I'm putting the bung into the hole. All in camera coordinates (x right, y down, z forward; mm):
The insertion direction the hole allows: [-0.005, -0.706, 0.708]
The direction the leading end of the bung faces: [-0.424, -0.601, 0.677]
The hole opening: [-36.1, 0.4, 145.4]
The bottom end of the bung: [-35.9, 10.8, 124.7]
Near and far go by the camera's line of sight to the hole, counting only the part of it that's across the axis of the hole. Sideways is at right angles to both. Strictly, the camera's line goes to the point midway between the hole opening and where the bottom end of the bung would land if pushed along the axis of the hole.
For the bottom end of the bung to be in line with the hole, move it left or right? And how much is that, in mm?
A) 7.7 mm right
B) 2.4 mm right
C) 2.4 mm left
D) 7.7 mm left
B

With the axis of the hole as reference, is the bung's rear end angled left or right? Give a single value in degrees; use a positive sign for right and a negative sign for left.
22

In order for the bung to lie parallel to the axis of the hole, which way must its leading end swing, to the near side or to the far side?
near side

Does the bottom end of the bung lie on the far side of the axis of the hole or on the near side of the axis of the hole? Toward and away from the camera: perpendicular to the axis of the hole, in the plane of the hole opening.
near side
